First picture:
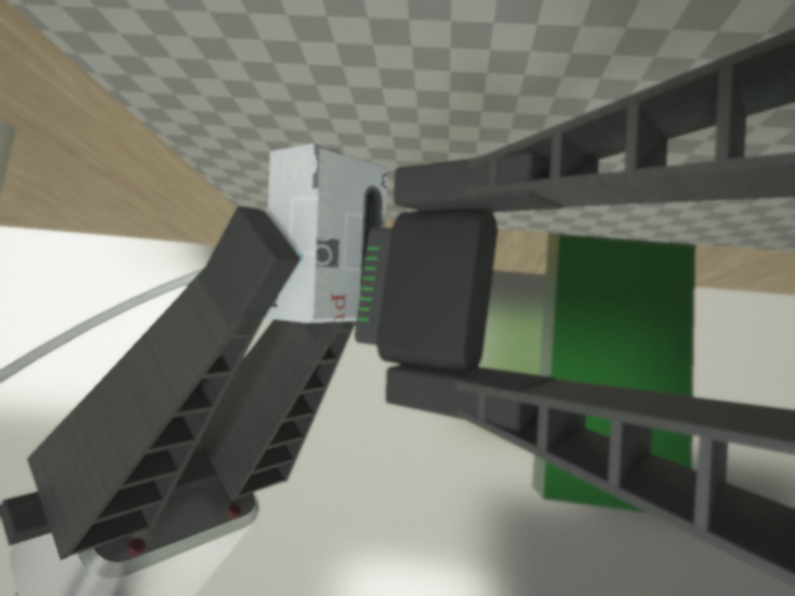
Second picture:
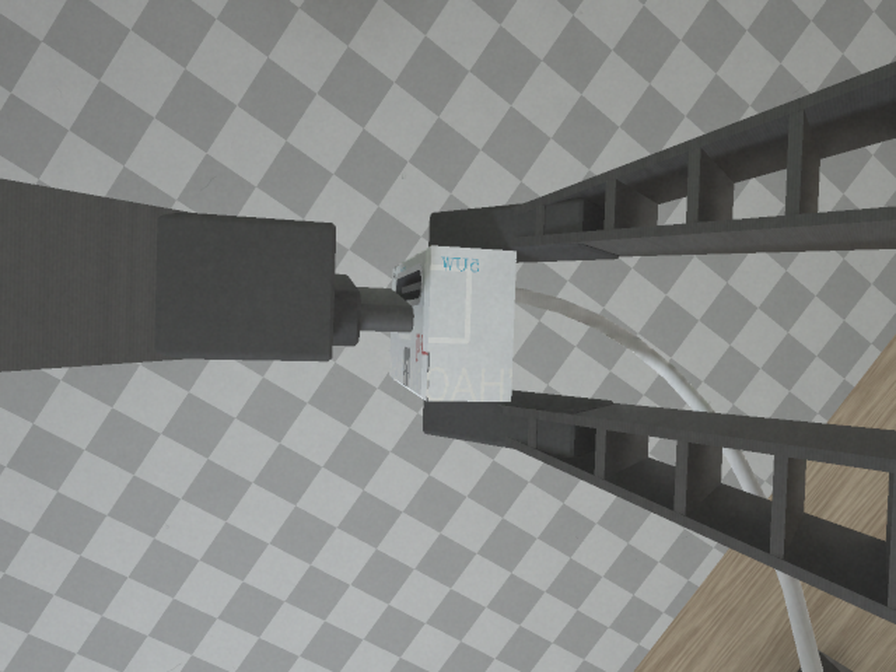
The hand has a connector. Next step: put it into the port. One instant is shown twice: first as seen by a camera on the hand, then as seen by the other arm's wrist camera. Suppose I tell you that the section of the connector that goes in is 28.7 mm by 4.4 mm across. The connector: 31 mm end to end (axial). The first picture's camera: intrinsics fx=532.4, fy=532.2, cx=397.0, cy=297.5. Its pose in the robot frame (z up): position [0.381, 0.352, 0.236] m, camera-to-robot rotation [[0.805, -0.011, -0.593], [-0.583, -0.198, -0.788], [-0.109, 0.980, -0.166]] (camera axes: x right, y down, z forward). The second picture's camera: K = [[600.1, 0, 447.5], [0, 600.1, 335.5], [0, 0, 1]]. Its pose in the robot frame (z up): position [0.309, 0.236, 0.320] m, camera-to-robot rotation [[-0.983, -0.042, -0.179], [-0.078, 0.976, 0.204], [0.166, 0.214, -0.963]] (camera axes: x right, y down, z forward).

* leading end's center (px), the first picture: (366, 285)
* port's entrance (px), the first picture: (371, 248)
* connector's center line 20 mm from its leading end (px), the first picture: (435, 288)
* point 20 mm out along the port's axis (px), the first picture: (437, 247)
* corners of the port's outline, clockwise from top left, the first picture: (367, 189), (379, 193), (375, 305), (362, 305)
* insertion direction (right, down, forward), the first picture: [-0.80, -0.05, 0.60]
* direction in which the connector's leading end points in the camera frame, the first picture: [-0.80, -0.05, 0.60]
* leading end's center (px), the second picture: (400, 308)
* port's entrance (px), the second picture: (407, 287)
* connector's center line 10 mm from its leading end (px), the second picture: (345, 305)
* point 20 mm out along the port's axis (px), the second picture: (303, 282)
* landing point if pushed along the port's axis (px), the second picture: (415, 308)
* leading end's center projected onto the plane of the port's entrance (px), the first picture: (358, 284)
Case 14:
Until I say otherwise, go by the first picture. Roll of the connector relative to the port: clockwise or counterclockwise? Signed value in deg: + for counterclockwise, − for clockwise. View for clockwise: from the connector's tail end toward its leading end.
-9
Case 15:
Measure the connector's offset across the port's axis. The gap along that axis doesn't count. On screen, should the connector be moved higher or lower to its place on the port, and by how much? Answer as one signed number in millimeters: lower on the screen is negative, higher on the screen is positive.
+9.1 mm
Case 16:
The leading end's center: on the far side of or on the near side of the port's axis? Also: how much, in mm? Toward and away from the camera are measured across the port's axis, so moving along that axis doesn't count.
4.7 mm to the near side
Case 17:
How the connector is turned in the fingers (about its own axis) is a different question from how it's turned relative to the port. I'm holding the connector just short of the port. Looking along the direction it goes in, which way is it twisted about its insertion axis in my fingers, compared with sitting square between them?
Clockwise
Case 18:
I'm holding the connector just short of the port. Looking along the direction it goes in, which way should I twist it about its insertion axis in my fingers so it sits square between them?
Counterclockwise
